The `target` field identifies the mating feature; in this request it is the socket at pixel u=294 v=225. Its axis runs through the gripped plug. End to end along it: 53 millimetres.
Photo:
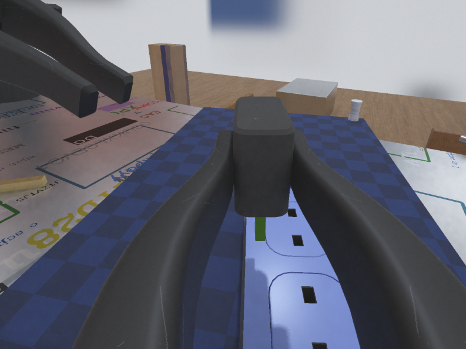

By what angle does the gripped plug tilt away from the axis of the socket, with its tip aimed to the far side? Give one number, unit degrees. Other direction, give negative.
+1
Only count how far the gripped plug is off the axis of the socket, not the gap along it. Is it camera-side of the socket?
Yes.
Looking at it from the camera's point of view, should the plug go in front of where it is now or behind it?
behind
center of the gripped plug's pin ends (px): [258, 217]
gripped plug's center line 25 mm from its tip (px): [259, 172]
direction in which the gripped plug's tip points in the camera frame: [0.00, 0.91, 0.42]
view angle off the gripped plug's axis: 48°
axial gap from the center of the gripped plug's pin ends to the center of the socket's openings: 24.1 mm
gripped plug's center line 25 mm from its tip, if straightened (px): [260, 171]
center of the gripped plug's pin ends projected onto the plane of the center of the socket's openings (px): [256, 255]
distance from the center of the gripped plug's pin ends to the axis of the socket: 31.0 mm
